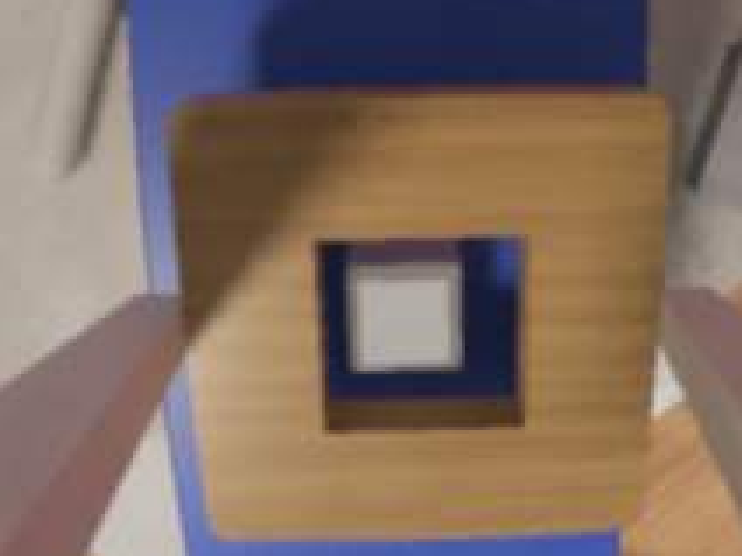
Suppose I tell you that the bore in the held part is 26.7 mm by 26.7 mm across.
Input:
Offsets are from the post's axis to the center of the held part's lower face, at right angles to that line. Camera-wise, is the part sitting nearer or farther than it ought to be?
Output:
nearer

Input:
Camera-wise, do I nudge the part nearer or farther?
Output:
farther

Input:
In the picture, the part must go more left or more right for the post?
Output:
More left

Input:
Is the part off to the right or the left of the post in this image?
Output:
The right
